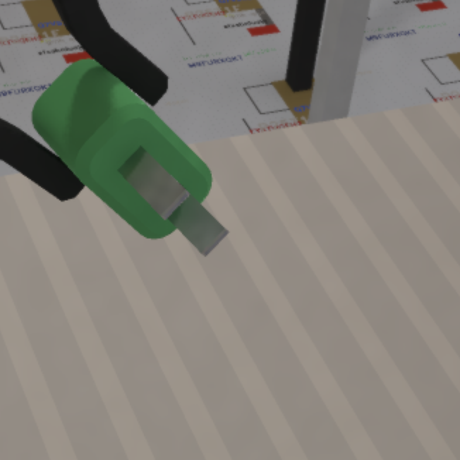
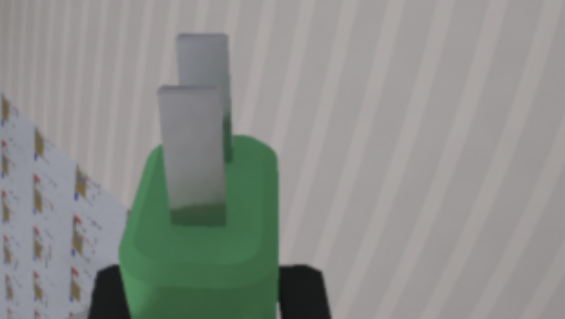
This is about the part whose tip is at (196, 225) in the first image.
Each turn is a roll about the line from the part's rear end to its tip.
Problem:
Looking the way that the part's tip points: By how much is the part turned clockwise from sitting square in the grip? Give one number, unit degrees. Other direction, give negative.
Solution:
-5
